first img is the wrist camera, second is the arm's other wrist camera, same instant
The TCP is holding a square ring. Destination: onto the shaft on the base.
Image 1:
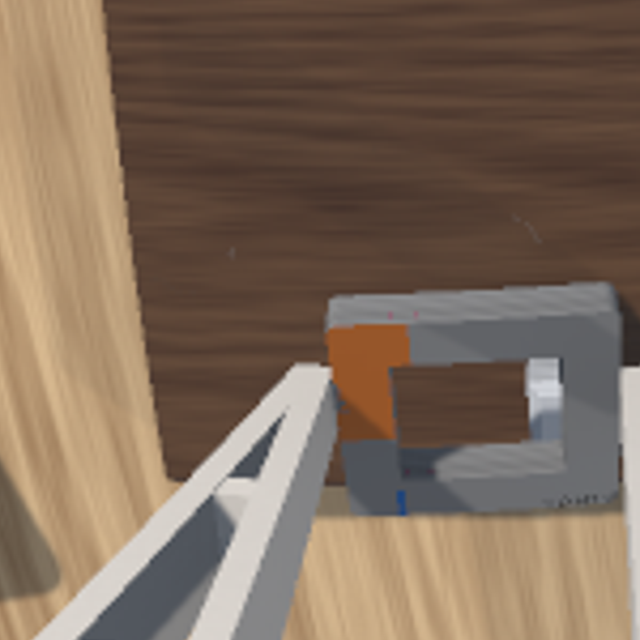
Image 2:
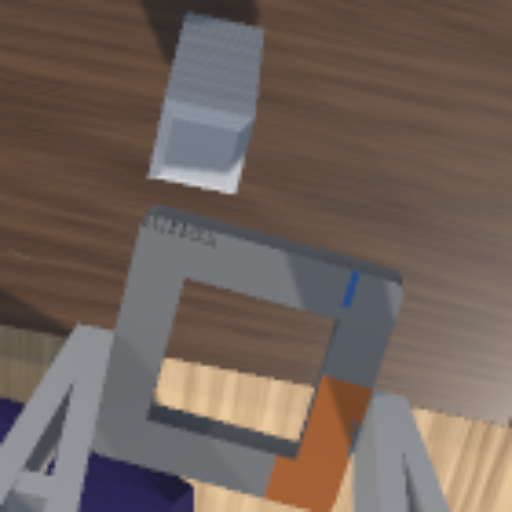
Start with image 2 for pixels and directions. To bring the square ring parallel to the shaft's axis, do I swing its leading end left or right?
left
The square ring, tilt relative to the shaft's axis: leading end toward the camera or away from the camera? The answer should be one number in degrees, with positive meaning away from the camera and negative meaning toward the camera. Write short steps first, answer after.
If it were straight, the square ring would be seen about 38° from end-on
It's seen about 22° from end-on
Its rear end leans 38 - 22 = 16° toward the camera, so its leading end points away from the camera
Answer: 16
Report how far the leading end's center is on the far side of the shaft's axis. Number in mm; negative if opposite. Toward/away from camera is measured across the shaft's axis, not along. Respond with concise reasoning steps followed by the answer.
Image 2: leading end at (244, 354), shaft at (199, 153)
Image 1: leading end at (477, 389), shaft at (574, 423)
Let g be the gap along the axis, d the offset away from image 2's camera, and s the offset to the right in image 2
s ≈ 6.5 mm
In image 2 it looks 17.6 mm out along the axis: 0.48 g + 0.87 d - 0.05 s = 17.6
In image 1 it looks -2.9 mm out along the axis: 0.5 g - 0.86 d + 0.13 s = -2.9
Solving: g = 14.3 mm, d = 12.7 mm
Answer: 12.7
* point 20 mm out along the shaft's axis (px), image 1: (574, 534)
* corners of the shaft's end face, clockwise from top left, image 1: (539, 397), (605, 394), (608, 448), (543, 451)
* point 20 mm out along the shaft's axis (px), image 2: (180, 268)
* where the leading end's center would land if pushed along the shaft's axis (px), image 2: (251, 269)
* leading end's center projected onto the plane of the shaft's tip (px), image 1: (486, 320)
